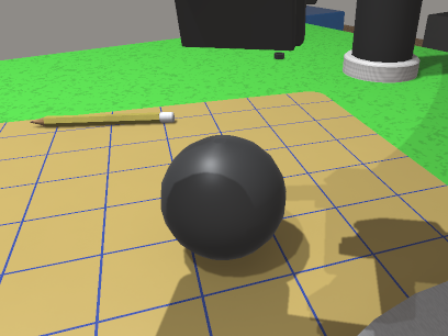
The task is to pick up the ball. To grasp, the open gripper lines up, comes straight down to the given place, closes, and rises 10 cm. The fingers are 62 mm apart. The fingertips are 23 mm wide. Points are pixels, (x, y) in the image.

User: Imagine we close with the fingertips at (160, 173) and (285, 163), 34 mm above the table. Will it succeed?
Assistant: Yes
